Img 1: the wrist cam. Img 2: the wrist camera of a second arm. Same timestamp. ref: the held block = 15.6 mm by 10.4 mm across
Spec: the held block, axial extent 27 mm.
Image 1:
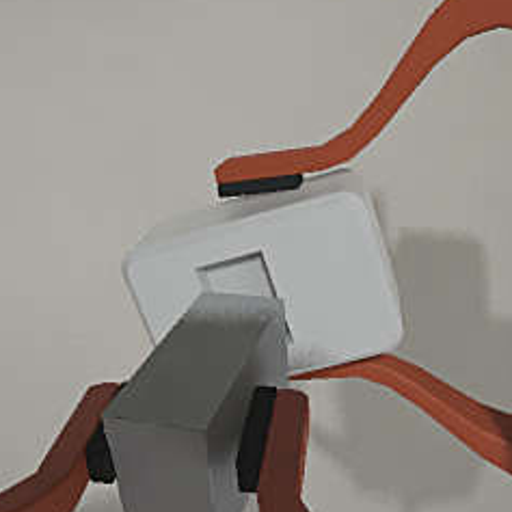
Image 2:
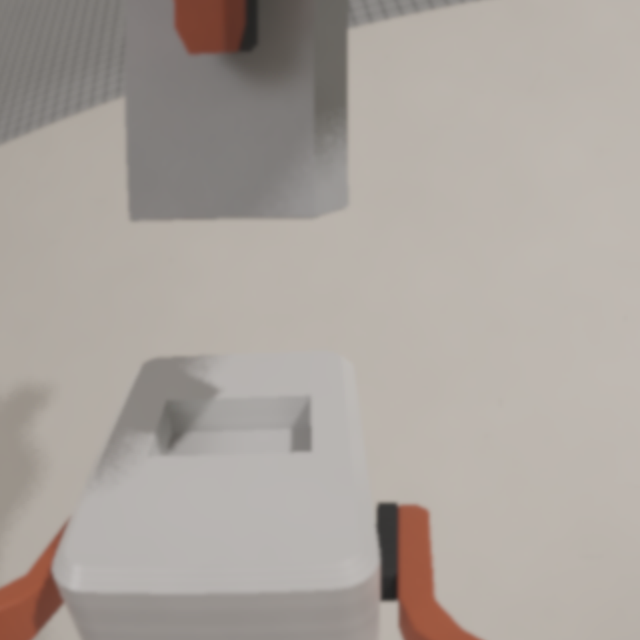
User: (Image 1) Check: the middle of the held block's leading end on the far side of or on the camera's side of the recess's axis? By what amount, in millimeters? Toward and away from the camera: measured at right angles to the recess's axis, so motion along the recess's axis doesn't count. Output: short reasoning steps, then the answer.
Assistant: Image 1: tip at (247, 350), recess at (244, 306)
Image 2: tip at (242, 213), recess at (233, 424)
Let g be the gap along the axis, d the offset away from image 1's camera, and s the offset to the right in image 1
s ≈ 2.3 mm
In image 1 it looks 5.1 mm out along the axis: 0.44 g + 0.9 d - 0.02 s = 5.1
In image 2 it looks 17.0 mm out along the axis: 0.85 g + 0.37 d - 0.37 s = 17.0
Solving: g = 23.5 mm, d = -5.8 mm
Final answer: Camera's side, 5.8 mm

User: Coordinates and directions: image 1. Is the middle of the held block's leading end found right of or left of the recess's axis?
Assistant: Right

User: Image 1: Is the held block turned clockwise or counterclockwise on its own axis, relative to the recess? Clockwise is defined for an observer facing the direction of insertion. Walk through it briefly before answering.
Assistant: Across its tip, its midline runs from (208, 346) to (287, 354)
Matched to the recess, that would run from (211, 355) to (285, 344)
So it's rolled about 16° clockwise
Final answer: Clockwise

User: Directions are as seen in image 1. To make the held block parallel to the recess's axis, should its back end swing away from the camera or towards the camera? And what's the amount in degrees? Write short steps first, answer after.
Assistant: Tip at (247, 350)
20 mm back along its center line: (189, 444)
If it were straight, that would be at (220, 440)
The difference has a component of 15.0 px away from the camera
At about 7.69 px/mm, that's 15.0 / 7.69 = 2.0 mm
Its back end leans asin(2.0 / 20) = 6° that way, so its tip points towards the camera
Final answer: Towards, 6 degrees

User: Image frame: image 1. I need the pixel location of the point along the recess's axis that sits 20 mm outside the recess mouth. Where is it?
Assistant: (222, 368)

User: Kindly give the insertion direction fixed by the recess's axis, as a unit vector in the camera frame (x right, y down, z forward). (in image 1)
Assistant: [0.01, -0.29, 0.96]

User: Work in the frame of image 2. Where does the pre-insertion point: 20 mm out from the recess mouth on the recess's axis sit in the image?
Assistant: (214, 236)

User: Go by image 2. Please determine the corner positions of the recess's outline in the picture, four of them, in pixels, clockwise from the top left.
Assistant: (166, 400), (311, 395), (311, 451), (147, 456)

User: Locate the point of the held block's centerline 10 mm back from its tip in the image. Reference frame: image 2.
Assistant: (240, 92)

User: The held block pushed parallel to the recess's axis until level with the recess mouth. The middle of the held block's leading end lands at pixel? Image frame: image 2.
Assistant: (261, 451)

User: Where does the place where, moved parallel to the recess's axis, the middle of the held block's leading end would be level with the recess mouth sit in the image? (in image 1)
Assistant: (269, 279)

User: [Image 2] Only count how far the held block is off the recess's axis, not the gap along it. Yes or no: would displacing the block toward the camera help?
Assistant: No

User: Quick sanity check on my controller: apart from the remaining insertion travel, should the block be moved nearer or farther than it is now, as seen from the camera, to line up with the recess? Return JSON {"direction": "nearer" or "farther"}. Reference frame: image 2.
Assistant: {"direction": "farther"}

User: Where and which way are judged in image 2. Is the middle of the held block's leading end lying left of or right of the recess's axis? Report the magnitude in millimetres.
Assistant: Right, 2.5 mm

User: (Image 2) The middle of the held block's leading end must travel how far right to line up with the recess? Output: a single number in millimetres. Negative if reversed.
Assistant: -2.5
